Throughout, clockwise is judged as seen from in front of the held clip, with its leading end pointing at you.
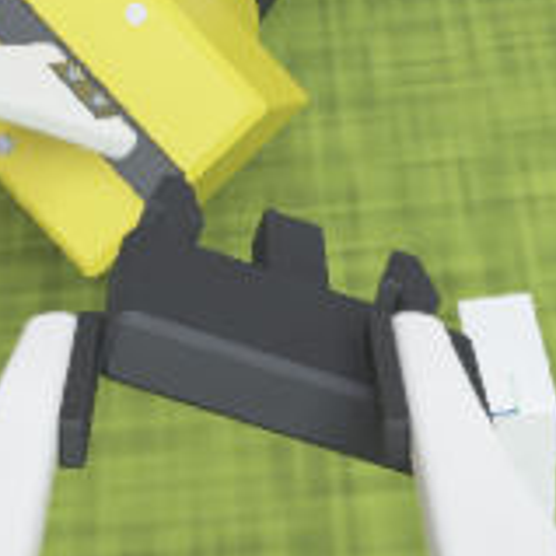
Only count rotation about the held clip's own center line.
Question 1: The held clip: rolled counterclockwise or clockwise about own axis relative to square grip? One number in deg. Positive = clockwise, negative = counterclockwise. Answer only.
-19.9
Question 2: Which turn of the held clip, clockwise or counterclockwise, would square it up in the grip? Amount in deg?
clockwise, 19.9°
